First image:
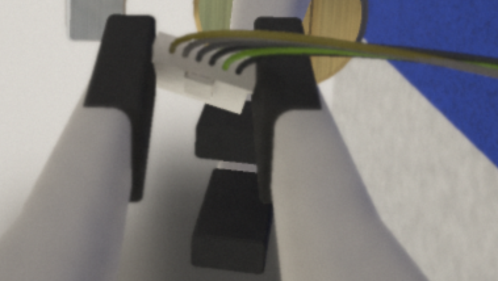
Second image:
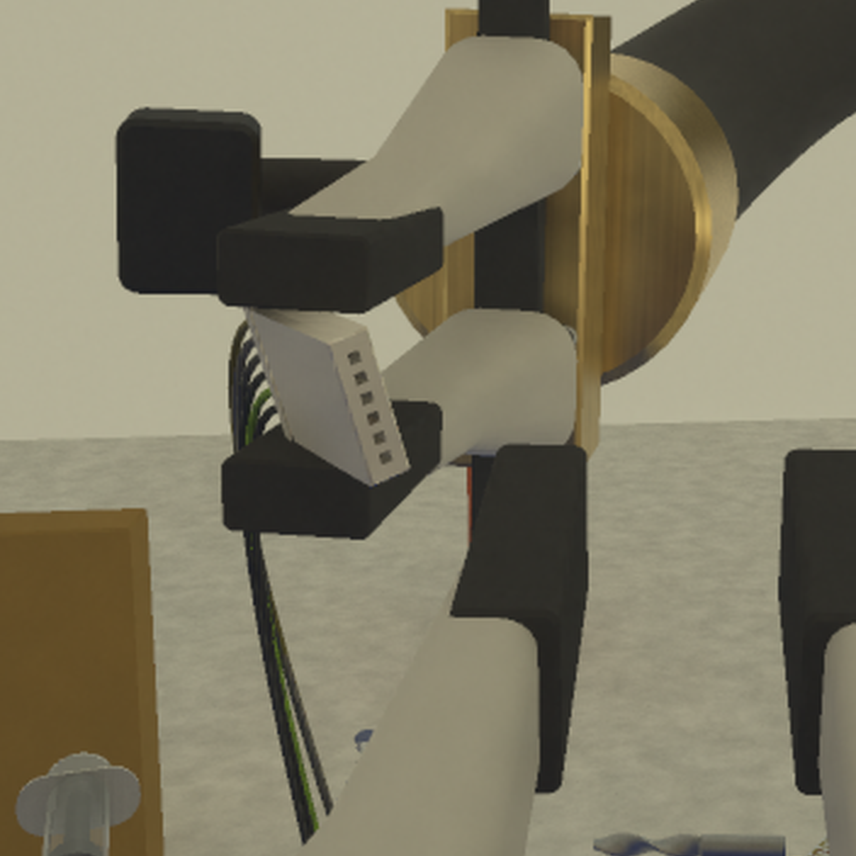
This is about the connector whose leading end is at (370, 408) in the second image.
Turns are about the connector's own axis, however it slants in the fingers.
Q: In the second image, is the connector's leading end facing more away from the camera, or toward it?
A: toward
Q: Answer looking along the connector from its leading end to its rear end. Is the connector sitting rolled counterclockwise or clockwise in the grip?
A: counterclockwise
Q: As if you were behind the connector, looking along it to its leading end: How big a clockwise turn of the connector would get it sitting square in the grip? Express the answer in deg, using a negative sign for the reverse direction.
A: -17
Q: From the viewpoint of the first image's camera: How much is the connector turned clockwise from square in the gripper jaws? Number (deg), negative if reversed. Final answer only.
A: 17
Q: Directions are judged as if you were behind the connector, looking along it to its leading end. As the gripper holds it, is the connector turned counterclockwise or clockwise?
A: clockwise
